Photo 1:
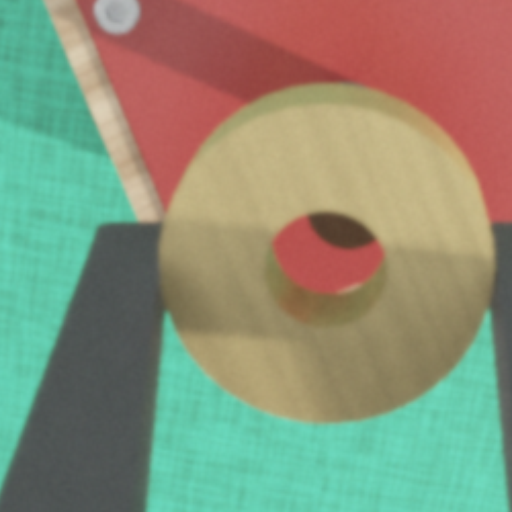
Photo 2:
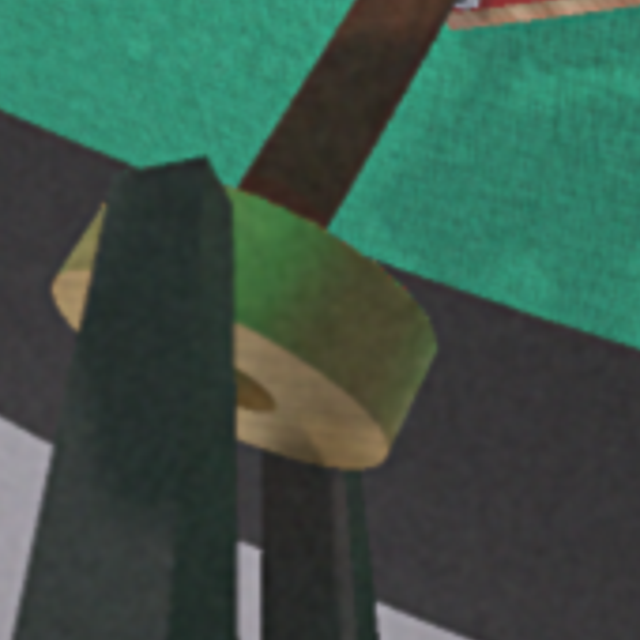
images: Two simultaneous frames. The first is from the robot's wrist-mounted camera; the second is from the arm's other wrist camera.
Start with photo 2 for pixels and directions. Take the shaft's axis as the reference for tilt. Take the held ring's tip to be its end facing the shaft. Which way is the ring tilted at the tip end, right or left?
Left
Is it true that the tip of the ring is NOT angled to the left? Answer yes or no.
no
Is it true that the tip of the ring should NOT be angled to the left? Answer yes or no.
yes
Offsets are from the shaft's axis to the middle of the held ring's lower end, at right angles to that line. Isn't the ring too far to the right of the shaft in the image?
Yes
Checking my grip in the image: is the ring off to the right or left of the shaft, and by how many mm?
Right, 2.6 mm
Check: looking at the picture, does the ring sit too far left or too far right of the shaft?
Too far right
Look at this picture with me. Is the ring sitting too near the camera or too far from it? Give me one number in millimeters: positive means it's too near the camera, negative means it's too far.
-0.8 mm
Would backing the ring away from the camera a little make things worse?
Yes
